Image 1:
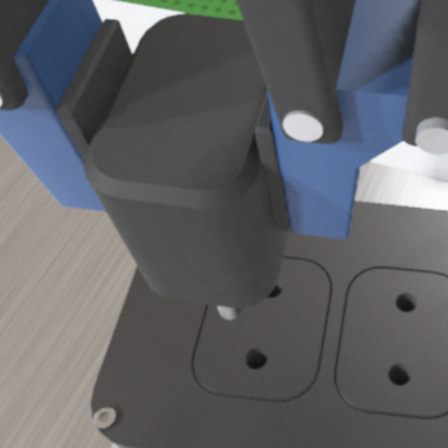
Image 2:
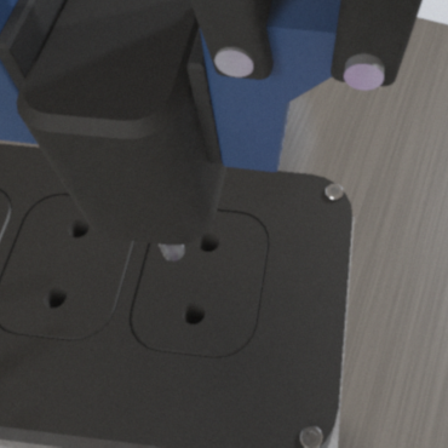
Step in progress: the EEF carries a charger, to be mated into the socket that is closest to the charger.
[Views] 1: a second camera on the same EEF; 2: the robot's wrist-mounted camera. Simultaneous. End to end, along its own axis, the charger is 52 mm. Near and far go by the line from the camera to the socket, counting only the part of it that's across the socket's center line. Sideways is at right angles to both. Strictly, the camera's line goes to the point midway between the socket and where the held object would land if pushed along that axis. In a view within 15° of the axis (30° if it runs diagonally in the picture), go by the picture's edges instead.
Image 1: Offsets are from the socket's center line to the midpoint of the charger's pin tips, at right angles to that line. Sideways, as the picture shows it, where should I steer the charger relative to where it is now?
Further right
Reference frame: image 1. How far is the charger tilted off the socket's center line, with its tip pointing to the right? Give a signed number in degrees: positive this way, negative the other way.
-1
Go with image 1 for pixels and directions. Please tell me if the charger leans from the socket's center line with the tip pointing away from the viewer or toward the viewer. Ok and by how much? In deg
Away, 2 deg
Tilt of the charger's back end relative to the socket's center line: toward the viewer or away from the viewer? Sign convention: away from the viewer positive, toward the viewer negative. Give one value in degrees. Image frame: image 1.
-2
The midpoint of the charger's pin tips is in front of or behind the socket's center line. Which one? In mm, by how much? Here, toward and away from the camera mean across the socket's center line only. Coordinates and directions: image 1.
In front, 1.7 mm
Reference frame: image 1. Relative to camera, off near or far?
Near
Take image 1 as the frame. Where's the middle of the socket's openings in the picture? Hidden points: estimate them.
(264, 322)
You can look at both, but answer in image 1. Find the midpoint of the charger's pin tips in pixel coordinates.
(242, 268)
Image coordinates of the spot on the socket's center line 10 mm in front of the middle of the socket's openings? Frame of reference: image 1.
(258, 304)
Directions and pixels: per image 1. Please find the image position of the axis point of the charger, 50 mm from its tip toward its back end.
(195, 102)
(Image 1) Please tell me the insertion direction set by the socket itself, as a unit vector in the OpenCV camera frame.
[0.00, 0.55, 0.84]
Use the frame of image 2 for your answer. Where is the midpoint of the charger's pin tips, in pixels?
(185, 211)
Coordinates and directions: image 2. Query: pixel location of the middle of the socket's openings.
(201, 276)
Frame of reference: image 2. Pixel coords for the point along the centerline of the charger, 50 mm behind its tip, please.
(124, 40)
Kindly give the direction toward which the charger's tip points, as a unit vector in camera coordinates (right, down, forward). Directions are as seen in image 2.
[0.03, 0.57, 0.82]
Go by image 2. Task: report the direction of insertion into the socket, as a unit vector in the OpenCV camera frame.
[0.00, 0.55, 0.84]
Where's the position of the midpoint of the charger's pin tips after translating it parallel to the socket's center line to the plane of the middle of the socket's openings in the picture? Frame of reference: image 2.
(203, 269)
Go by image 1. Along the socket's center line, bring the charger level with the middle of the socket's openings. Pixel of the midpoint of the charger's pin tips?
(262, 329)
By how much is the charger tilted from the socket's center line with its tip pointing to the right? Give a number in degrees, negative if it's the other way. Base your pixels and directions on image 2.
+1
